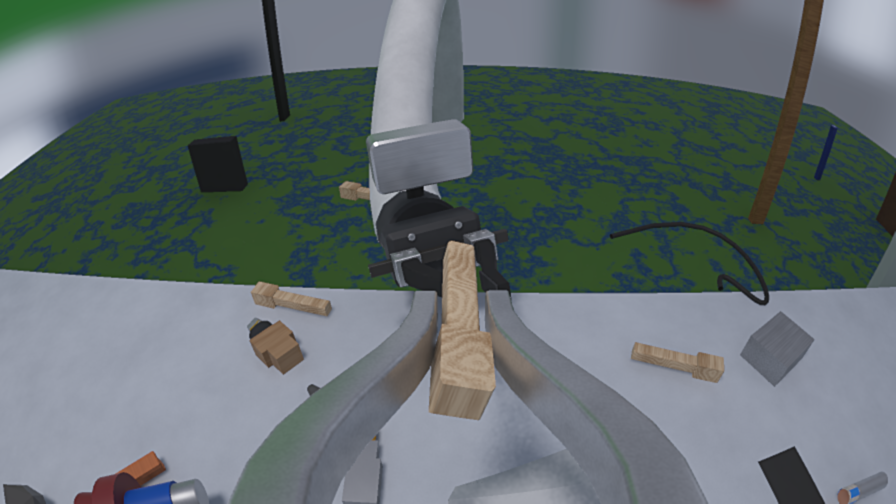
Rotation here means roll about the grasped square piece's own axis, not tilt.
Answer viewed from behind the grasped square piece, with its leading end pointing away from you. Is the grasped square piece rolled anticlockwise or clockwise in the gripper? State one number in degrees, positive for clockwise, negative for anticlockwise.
14

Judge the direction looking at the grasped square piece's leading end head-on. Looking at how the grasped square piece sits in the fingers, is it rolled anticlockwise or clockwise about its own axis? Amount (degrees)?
anticlockwise, 14°
